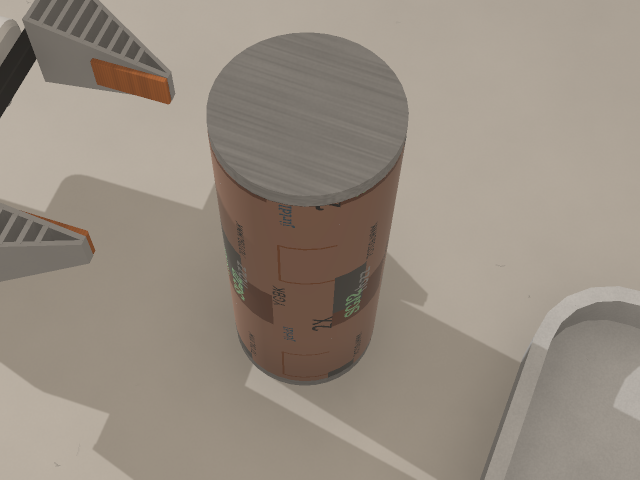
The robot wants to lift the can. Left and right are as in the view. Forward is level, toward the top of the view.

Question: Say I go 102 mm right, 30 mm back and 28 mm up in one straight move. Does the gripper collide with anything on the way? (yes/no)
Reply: yes
